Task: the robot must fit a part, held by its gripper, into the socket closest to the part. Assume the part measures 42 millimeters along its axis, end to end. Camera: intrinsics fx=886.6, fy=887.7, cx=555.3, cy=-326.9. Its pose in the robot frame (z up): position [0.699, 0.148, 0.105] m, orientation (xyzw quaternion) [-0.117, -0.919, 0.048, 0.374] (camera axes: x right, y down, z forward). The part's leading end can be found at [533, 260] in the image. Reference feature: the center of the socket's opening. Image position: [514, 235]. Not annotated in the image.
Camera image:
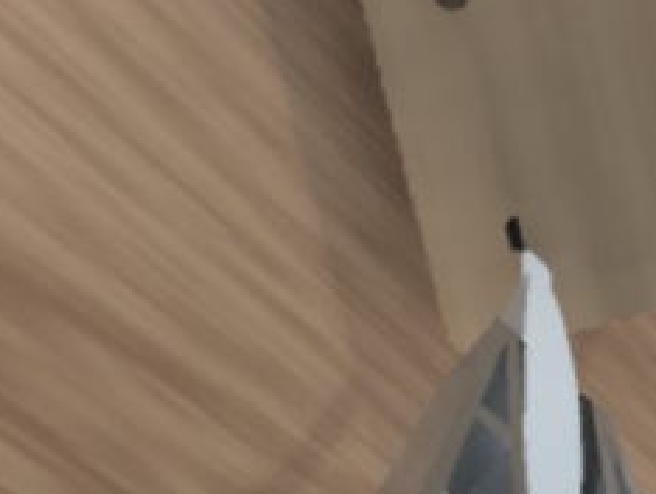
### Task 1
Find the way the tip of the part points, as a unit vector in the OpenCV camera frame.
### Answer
[-0.02, 0.01, 1.00]

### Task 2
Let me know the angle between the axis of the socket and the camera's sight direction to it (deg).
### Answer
32.0

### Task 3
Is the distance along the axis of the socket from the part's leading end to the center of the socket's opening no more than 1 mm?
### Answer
yes

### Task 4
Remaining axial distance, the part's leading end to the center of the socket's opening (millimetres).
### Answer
0.2 mm

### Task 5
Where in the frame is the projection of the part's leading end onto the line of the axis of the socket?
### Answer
[514, 236]

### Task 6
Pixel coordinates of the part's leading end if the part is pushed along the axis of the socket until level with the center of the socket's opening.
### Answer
[533, 259]

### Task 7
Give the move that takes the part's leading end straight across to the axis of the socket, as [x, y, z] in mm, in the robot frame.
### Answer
[1.1, -3.3, -1.0]

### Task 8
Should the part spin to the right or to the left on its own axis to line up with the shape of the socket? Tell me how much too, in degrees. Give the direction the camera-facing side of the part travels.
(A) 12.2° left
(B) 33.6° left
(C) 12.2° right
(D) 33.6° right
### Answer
D

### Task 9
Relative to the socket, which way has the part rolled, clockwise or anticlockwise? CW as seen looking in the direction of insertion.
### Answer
anticlockwise

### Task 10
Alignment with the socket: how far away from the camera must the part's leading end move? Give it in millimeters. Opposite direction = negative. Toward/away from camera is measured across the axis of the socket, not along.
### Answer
-2.8

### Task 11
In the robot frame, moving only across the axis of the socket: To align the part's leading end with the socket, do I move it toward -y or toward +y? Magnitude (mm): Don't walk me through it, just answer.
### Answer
3.3 mm -y

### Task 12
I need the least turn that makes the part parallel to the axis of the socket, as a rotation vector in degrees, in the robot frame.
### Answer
[0, 0, 0]

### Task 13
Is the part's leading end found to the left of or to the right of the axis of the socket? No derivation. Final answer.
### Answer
right

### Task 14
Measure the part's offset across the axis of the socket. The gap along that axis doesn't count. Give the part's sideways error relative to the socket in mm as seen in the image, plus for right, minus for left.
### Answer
+2.4 mm

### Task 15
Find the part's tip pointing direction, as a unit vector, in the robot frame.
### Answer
[-0.68, 0.00, -0.73]
